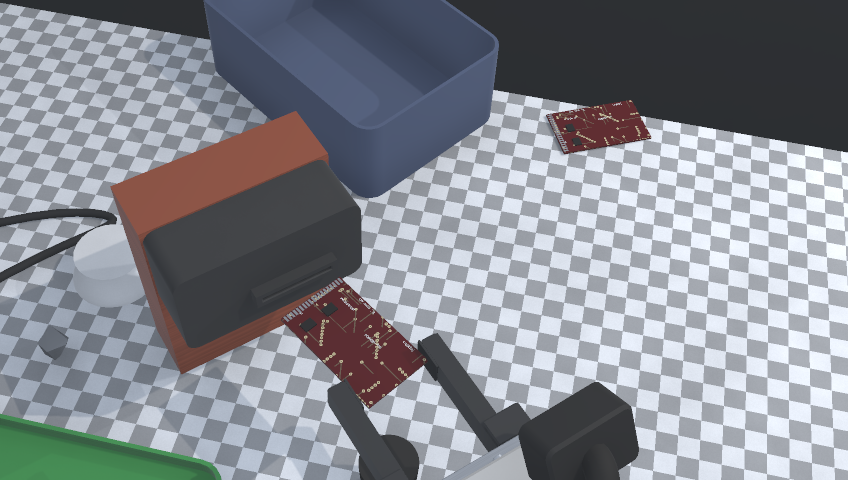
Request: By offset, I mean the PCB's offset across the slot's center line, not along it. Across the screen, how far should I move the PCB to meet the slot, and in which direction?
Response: 1.4 mm to the left
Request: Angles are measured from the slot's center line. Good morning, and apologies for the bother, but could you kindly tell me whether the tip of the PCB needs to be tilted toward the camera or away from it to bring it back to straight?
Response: Away
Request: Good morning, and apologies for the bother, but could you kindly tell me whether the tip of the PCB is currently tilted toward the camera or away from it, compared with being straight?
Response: Toward
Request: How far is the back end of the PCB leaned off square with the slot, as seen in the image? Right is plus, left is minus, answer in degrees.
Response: 11°
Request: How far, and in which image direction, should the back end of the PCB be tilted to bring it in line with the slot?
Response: 11° to the left
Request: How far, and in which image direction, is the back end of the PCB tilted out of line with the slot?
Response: 11° to the right
